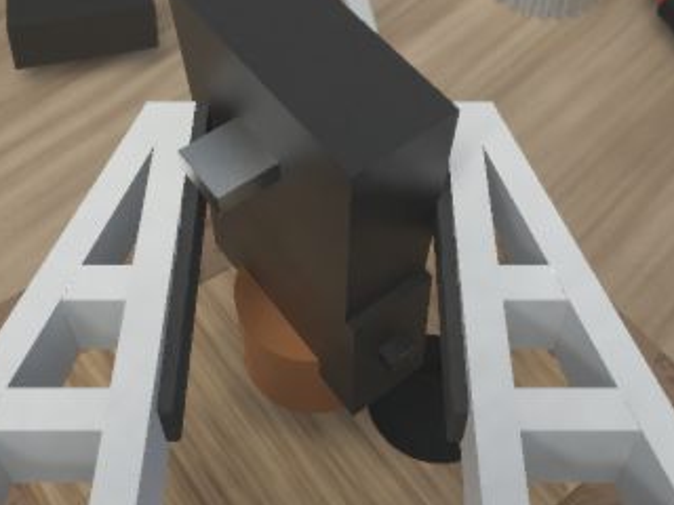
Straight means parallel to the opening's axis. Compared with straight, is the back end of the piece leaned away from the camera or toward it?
Toward the camera

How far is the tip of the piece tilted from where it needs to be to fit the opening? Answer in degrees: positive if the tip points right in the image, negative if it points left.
+3°

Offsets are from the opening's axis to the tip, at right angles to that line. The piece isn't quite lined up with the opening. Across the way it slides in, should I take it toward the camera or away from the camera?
away

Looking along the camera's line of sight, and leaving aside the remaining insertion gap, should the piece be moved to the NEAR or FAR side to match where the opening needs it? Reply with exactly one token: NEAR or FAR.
FAR

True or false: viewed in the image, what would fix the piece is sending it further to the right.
True
